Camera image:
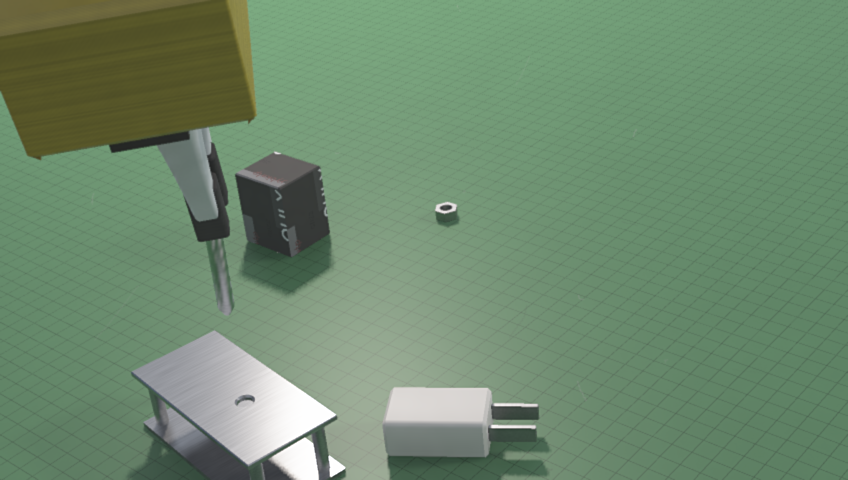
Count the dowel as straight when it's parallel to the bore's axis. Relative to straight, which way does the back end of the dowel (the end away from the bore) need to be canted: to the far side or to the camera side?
Far side
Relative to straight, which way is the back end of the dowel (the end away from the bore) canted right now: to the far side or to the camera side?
Camera side
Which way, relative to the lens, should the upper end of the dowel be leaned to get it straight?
Away from the lens
